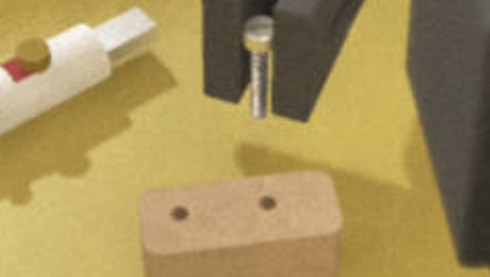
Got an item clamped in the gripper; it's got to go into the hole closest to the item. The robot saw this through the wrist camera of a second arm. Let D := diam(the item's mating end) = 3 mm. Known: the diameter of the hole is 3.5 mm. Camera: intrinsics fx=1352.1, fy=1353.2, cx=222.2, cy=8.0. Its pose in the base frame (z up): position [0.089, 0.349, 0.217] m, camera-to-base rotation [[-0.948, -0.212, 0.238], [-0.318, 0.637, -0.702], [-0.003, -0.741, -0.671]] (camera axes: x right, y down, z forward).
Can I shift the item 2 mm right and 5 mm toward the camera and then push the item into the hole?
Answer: No. That move goes the wrong way. Shift the item 2 mm right and 5 mm away from the camera. Then push it straight in.

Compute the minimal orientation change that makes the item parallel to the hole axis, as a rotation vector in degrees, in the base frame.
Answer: [0, 0, 0]

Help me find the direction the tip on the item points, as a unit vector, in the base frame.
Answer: [0.00, 0.00, -1.00]

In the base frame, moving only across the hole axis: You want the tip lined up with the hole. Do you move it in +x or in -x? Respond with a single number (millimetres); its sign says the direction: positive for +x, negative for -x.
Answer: -1
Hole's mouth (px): (267,203)
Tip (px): (258,114)
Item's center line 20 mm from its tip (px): (260,28)
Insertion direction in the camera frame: [0.00, 0.74, 0.67]
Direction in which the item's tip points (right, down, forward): [0.00, 0.74, 0.67]
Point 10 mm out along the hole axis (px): (268,168)
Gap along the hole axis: 29 mm
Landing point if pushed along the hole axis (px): (256,223)
